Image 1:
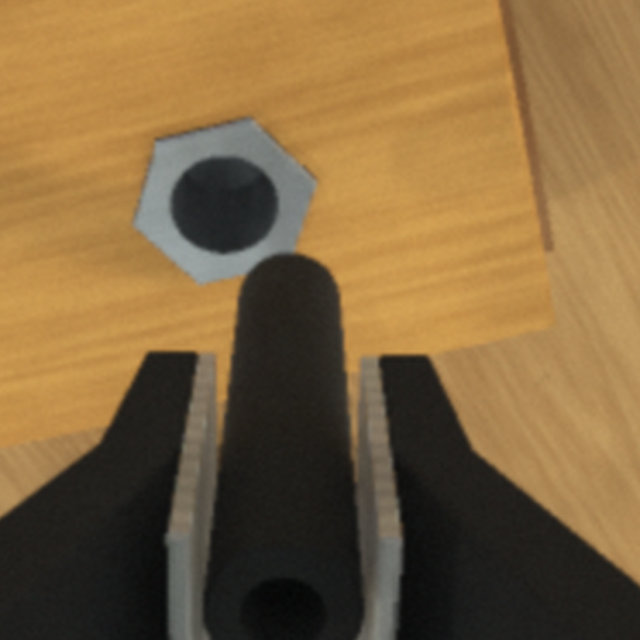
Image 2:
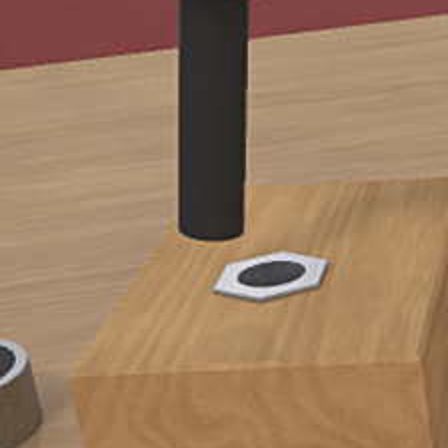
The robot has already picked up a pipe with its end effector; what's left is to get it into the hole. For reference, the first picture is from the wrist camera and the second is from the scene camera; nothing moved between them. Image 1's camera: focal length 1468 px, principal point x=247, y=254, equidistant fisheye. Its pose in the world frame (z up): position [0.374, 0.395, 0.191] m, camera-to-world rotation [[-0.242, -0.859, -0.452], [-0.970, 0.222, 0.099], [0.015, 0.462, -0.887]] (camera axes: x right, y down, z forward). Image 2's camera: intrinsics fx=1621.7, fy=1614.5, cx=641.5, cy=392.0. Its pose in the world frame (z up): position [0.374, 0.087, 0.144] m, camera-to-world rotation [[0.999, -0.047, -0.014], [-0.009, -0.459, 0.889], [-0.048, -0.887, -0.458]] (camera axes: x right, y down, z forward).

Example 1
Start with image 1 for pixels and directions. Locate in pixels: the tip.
x=289, y=301

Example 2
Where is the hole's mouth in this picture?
x=224, y=205

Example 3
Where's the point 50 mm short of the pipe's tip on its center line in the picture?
x=286, y=466

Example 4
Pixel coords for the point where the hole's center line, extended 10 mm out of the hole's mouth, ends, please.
x=224, y=238

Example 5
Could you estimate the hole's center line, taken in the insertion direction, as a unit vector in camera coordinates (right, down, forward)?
[-0.02, -0.46, 0.89]

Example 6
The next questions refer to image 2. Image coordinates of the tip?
x=211, y=229

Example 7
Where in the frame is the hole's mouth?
x=271, y=273

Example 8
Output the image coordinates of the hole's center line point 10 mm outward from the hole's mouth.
x=264, y=231

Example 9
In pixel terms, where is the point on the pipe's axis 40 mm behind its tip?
x=213, y=46

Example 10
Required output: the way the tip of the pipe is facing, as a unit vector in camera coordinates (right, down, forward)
[-0.13, 0.88, 0.45]

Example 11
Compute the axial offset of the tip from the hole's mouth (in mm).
13.5 mm

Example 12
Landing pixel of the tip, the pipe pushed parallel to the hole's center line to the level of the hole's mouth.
x=222, y=287

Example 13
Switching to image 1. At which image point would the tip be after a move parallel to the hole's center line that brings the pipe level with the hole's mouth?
x=285, y=254

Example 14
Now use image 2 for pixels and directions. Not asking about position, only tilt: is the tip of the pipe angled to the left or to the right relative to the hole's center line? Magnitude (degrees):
Left, 10 degrees

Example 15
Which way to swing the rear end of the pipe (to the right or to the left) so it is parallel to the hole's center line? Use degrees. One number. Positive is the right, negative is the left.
-10

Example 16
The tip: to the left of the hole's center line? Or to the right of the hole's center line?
Left

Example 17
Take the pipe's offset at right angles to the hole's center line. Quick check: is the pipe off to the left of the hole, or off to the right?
It's off to the left.

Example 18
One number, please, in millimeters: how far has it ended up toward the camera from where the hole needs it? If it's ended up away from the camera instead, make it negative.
+3.7 mm

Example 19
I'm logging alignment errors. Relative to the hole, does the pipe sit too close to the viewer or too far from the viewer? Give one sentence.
It sits too close to the viewer.

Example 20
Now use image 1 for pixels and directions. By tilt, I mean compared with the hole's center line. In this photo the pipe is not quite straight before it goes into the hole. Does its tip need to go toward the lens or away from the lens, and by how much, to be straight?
Toward the lens, 10°

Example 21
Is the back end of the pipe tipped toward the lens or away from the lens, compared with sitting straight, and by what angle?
Toward the lens, 10°
